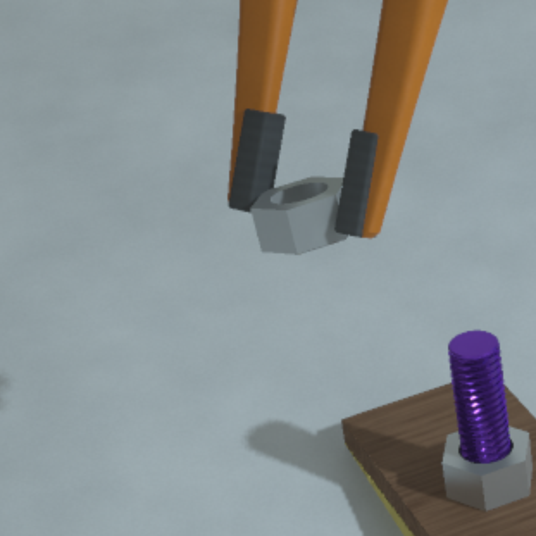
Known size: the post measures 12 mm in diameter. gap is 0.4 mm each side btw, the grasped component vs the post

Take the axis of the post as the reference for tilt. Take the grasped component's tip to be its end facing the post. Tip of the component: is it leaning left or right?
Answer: Right.

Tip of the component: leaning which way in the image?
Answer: Right

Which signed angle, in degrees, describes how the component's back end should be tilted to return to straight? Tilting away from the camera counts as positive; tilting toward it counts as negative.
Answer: -11°

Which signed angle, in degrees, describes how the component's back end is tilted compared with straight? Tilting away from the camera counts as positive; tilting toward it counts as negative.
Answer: +11°

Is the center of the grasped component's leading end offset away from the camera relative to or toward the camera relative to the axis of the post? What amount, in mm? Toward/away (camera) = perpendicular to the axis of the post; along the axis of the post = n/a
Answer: Toward, 2.6 mm

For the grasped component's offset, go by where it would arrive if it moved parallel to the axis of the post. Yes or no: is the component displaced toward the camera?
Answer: Yes
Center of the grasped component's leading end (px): (310, 237)
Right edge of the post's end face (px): (498, 339)
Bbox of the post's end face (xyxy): [447, 329, 498, 356]
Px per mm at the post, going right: 4.4
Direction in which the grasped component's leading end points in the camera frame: [0.22, 0.93, 0.29]
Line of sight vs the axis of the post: 58°
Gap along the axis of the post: 33.9 mm
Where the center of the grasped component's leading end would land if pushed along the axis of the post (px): (331, 369)
